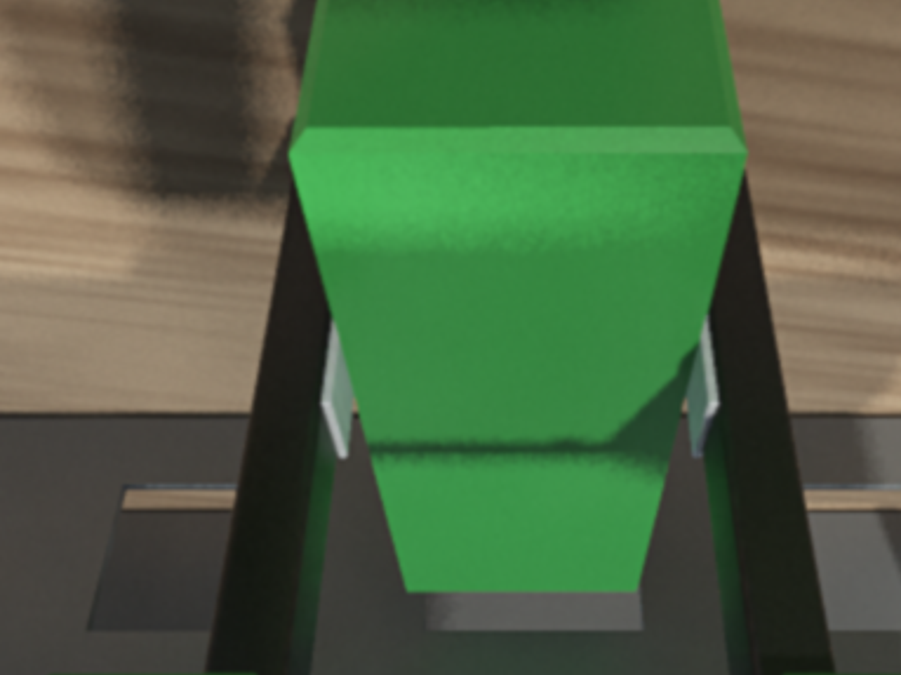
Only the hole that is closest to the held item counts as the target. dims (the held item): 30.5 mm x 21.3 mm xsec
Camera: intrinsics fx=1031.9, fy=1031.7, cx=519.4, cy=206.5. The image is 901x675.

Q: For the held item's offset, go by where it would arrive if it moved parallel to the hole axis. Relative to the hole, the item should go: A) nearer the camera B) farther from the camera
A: A
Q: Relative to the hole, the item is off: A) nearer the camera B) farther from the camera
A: B
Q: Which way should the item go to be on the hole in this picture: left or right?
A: right
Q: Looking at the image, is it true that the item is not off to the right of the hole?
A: Yes
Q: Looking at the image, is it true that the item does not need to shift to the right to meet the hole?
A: No
